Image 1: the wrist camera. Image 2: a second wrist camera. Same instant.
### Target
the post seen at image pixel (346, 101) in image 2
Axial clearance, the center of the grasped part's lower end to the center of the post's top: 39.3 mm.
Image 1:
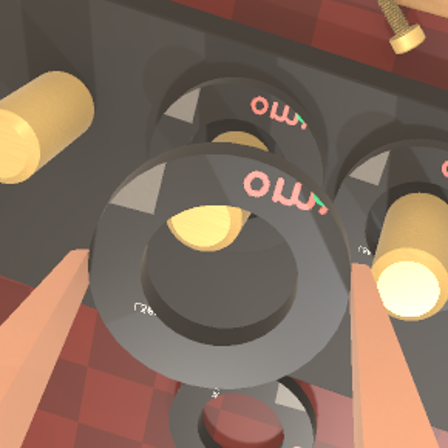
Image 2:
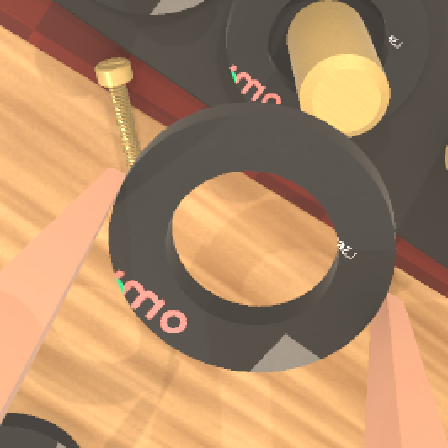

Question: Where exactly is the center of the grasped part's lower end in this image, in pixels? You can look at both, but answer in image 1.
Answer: (222, 261)
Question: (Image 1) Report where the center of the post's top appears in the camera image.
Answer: (200, 218)
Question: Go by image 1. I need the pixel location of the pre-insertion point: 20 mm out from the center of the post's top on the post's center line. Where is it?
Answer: (170, 260)
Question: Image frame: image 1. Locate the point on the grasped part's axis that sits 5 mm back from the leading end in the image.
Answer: (219, 275)
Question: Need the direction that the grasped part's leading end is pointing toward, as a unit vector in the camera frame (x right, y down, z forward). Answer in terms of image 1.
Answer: [0.03, -0.40, 0.91]
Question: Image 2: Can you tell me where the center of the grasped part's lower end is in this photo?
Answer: (255, 233)
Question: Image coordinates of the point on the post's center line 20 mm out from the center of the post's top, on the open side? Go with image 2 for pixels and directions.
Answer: (361, 149)
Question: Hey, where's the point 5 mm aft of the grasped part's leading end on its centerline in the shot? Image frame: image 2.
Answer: (252, 248)
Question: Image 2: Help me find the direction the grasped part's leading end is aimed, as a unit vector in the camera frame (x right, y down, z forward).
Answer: [0.03, -0.40, 0.91]
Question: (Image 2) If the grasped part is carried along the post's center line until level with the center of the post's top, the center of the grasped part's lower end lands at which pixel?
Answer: (244, 122)
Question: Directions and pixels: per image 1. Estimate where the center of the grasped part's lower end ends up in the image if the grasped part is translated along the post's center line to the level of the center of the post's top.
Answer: (273, 175)
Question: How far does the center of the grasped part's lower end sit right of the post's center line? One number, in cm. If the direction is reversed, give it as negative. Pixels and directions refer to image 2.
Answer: -1.85
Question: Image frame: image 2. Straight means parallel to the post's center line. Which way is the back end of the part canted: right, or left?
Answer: It's canted left.
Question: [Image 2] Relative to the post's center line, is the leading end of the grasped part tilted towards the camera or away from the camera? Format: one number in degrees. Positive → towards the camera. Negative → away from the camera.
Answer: -5.6
